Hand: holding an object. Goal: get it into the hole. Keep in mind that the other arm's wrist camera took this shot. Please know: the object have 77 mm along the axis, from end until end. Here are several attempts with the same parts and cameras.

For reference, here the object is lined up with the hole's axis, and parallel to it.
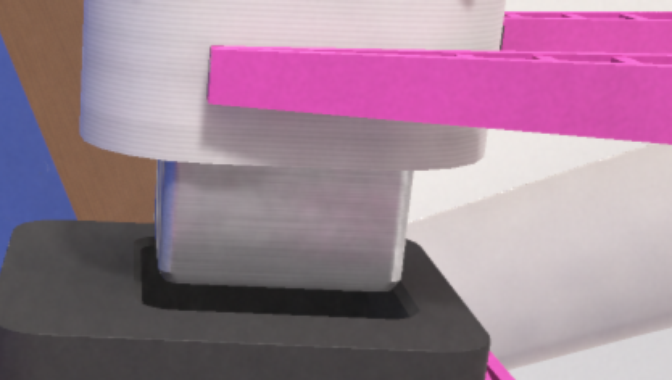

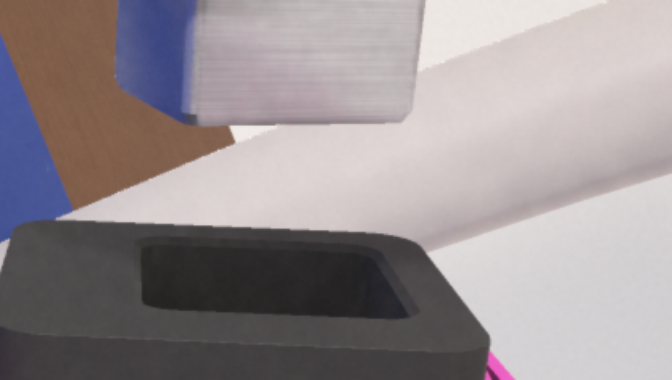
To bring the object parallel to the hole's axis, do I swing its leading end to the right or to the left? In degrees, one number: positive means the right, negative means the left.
0.0
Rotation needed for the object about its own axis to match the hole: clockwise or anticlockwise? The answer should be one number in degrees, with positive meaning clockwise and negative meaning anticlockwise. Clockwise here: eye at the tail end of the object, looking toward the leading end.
+17.0
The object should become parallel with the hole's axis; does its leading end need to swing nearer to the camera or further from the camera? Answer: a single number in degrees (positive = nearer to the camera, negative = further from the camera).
0.0
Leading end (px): (255, 104)
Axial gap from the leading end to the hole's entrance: 0.0217 m

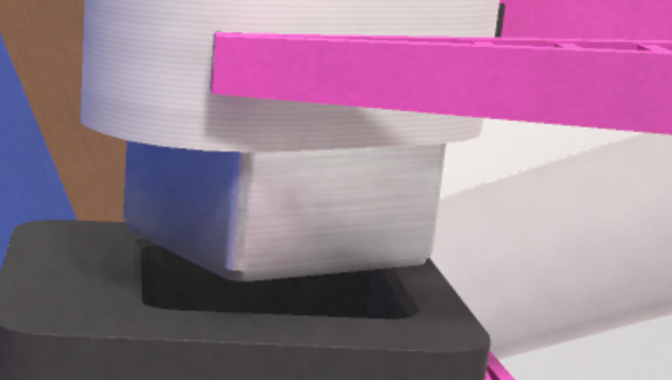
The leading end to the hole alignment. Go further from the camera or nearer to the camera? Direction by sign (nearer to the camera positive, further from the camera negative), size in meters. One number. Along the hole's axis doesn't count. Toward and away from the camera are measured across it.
-0.0040
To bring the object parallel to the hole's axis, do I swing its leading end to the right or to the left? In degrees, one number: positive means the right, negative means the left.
-0.2
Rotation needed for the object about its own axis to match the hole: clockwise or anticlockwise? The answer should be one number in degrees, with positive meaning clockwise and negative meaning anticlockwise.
+26.4
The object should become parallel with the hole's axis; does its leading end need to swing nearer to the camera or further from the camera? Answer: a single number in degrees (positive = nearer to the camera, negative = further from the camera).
-1.3
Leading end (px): (271, 245)
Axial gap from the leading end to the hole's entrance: 0.0049 m
